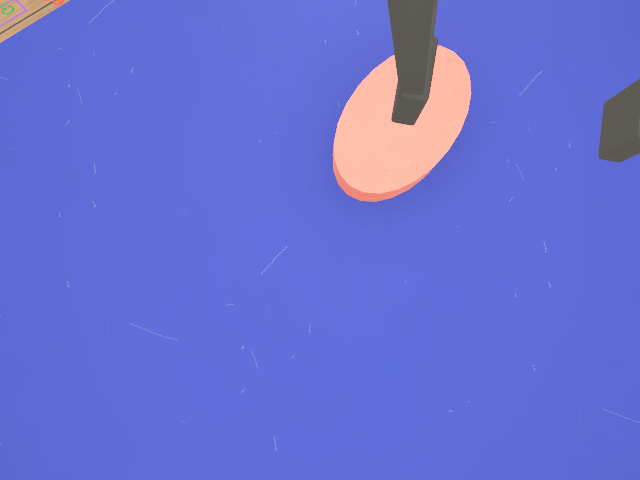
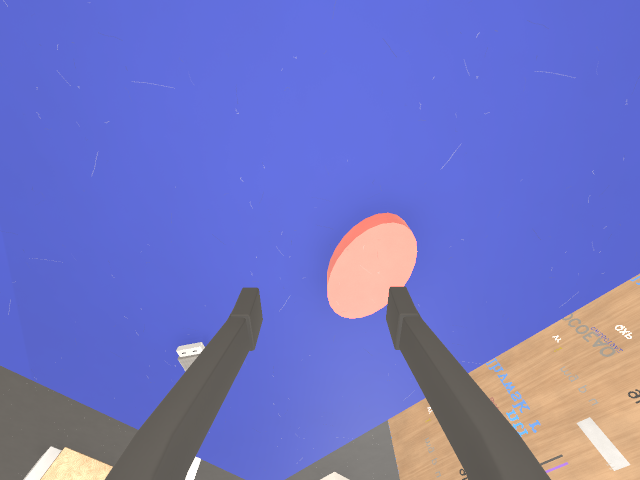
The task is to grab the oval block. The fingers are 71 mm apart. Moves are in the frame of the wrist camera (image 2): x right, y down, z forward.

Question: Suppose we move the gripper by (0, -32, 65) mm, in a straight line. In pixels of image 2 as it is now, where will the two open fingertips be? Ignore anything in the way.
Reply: (278, 245) and (368, 244)

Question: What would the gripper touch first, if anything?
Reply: The oval block
